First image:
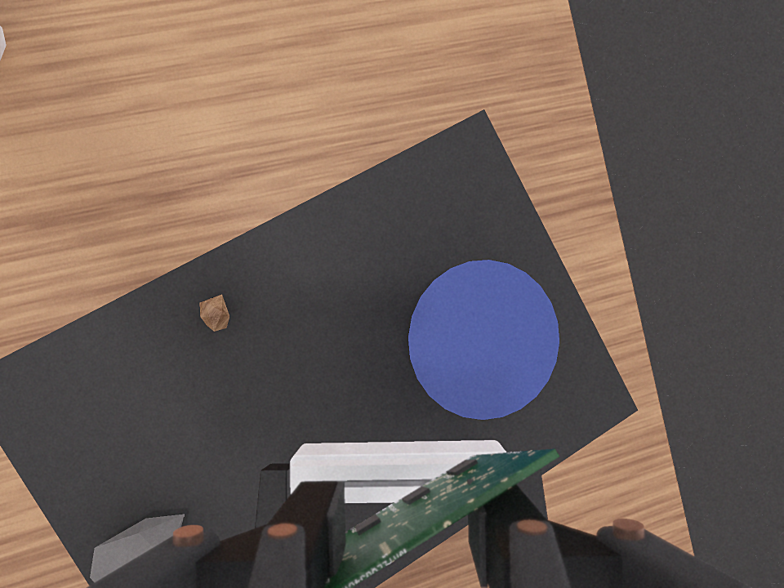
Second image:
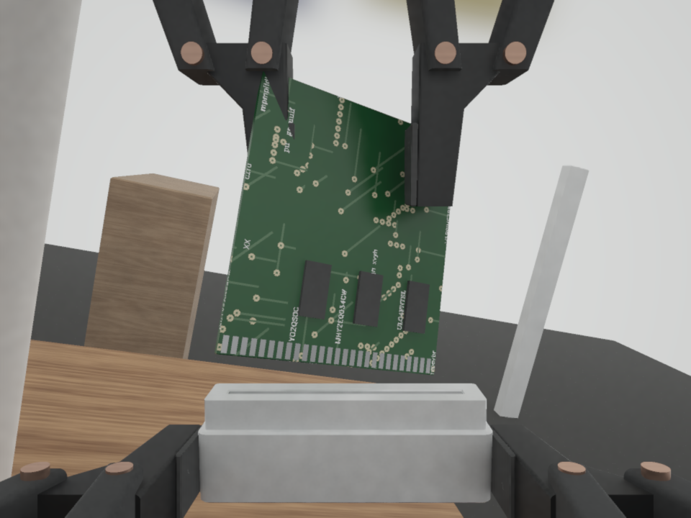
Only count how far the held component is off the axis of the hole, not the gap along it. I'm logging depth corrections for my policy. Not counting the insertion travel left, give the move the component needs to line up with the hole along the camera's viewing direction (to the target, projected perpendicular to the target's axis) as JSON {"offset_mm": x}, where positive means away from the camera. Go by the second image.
{"offset_mm": 4.3}
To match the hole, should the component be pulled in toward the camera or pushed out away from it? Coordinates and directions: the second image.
Pushed out
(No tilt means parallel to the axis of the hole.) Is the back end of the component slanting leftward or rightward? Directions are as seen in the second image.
It slants rightward.
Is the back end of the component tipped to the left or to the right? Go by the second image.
right
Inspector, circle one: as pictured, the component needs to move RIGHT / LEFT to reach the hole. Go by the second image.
Right
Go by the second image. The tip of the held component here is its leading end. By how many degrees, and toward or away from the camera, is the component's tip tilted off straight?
14 degrees, toward the camera.
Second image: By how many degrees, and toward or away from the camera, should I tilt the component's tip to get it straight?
14 degrees, away from the camera.
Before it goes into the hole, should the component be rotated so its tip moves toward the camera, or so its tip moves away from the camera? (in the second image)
It should be rotated so its tip moves away from the camera.
